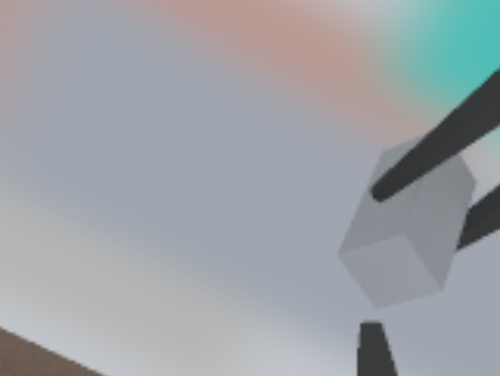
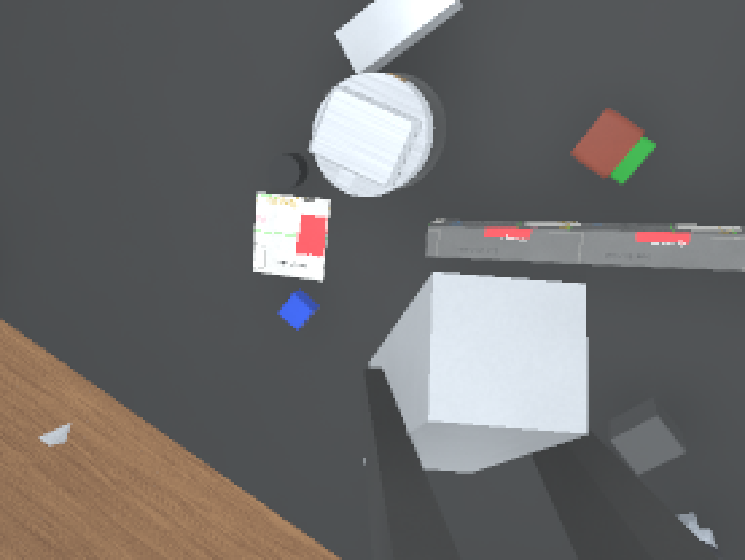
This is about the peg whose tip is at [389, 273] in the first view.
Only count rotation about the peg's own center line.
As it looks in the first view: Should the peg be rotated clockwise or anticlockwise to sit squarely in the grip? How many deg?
Clockwise, 5 degrees
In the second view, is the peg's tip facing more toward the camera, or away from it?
Away
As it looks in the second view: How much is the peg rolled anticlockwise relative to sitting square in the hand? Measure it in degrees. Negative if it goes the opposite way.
-5
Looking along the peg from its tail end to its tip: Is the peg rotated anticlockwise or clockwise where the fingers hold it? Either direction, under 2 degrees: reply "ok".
Clockwise
